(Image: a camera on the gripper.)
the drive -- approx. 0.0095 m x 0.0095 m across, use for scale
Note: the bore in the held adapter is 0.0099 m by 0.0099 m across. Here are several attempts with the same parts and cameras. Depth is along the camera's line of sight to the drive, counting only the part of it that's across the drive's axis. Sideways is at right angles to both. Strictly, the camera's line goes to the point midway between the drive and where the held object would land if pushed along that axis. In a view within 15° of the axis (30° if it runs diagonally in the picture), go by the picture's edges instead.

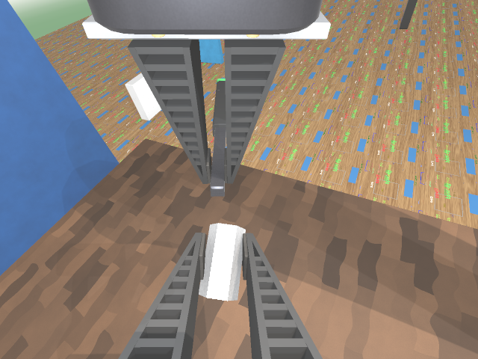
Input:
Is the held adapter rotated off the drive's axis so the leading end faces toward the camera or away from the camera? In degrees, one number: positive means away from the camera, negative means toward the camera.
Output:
-28

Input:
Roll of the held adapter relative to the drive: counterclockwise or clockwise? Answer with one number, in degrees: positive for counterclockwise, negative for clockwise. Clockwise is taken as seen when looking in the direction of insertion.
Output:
-2

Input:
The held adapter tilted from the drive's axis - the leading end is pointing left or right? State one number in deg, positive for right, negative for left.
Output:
7

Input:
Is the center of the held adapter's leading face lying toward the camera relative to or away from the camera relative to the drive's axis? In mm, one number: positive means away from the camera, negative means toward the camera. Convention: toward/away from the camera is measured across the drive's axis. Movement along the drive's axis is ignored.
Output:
0
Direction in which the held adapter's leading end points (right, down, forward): [0.13, -0.93, 0.34]

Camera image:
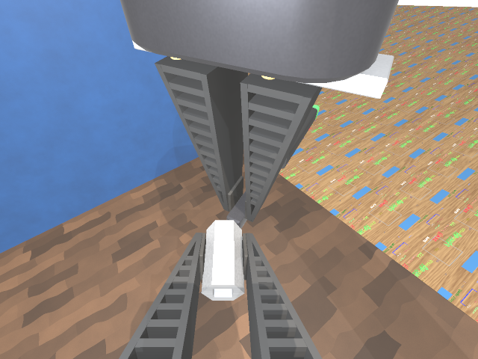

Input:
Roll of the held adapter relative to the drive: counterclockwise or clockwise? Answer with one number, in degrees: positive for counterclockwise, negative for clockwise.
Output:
-1

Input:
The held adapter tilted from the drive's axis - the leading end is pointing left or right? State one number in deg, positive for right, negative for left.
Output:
-28

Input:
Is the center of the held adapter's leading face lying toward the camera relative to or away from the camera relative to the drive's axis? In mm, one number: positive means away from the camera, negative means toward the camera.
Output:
1
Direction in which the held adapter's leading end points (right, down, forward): [-0.01, -0.68, 0.74]

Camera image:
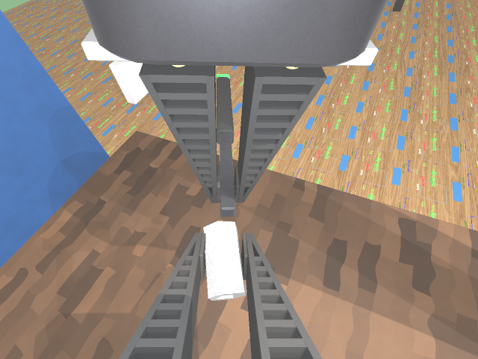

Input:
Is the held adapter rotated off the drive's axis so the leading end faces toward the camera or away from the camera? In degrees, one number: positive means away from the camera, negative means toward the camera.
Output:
-10

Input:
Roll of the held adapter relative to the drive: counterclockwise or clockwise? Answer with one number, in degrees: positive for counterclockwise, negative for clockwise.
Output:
-20

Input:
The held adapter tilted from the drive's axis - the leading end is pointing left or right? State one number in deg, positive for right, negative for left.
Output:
-5

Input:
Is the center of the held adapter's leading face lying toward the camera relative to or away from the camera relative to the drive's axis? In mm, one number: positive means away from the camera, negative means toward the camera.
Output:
0
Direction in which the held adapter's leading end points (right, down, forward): [-0.13, -0.83, 0.55]

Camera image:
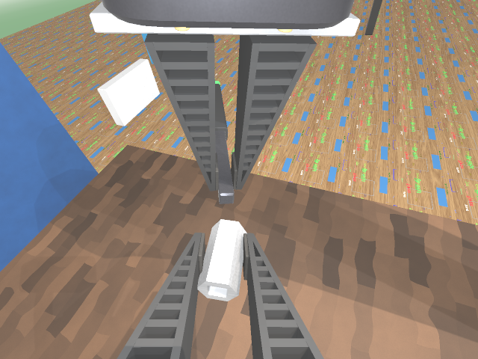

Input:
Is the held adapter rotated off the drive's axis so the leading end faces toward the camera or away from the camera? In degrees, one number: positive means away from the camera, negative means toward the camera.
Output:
2

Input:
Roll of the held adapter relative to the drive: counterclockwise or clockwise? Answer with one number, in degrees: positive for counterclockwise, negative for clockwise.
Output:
0

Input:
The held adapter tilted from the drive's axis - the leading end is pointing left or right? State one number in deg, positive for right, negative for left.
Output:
14

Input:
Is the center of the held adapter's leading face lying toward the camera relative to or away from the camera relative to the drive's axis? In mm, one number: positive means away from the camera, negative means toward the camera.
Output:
9
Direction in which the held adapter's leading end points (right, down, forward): [0.15, -0.65, 0.75]

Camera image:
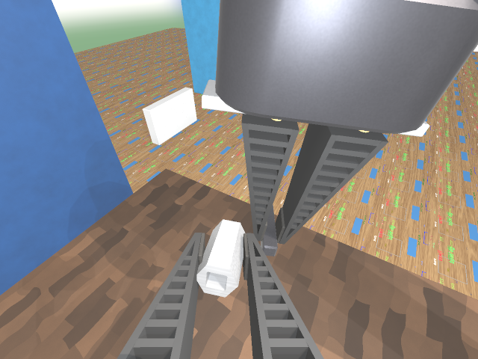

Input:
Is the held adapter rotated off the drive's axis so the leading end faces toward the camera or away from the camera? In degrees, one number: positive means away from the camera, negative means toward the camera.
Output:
11

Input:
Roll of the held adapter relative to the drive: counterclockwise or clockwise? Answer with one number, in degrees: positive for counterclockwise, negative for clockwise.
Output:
1

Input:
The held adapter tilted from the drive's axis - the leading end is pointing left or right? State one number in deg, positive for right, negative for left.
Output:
5

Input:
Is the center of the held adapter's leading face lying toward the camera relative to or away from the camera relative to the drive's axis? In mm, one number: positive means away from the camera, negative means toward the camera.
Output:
-20
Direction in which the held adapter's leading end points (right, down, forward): [0.16, -0.40, 0.90]

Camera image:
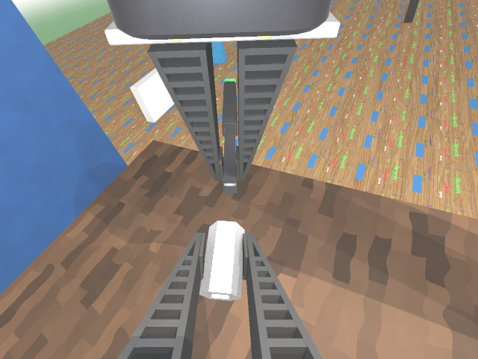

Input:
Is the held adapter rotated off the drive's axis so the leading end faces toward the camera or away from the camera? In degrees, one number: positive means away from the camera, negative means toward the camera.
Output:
-11

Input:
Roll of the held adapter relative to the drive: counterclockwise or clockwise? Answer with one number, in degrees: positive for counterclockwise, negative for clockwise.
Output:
-4

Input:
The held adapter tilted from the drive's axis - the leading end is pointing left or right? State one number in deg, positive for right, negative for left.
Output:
5

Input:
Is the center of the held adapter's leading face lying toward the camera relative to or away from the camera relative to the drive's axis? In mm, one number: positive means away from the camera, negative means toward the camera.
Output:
1
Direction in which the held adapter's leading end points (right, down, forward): [0.08, -0.80, 0.59]

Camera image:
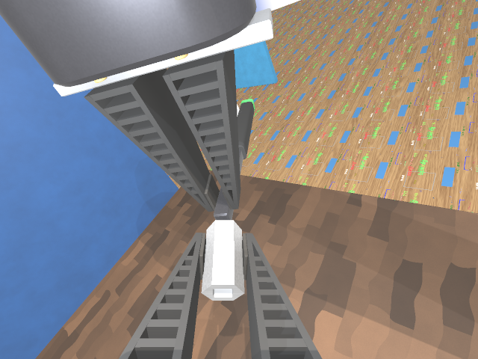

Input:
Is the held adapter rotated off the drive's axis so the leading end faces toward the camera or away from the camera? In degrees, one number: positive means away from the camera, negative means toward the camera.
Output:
-2

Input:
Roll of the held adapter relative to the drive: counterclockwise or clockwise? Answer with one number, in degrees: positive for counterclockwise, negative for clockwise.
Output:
-18

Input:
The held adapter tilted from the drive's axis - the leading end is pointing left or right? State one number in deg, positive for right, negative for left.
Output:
-9

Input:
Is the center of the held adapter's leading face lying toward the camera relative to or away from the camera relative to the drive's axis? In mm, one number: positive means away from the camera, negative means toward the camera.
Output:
-1
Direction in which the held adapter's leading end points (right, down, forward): [-0.01, -0.68, 0.74]

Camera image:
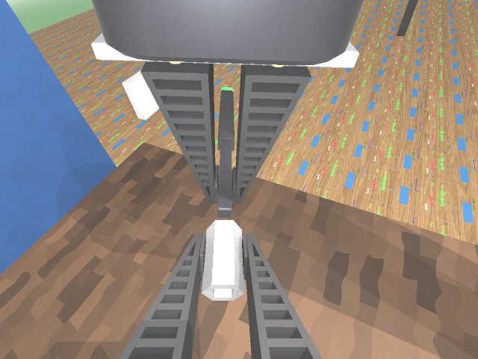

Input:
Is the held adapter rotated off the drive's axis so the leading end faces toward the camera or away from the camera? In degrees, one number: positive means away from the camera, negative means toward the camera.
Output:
0

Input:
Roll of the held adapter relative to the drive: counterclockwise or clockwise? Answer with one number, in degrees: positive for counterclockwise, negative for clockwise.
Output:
0

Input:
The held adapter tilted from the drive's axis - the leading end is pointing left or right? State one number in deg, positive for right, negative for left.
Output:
0

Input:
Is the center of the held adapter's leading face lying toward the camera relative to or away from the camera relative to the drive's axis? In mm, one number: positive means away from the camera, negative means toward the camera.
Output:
0
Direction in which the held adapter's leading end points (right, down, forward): [-0.01, -0.68, 0.74]
